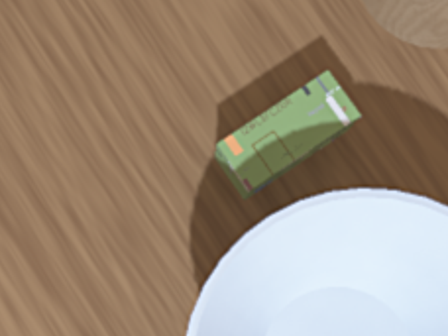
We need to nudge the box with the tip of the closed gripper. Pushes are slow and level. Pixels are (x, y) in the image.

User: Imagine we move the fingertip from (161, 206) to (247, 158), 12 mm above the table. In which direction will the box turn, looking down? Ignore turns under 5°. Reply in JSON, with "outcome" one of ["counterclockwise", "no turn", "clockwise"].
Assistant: {"outcome": "no turn"}
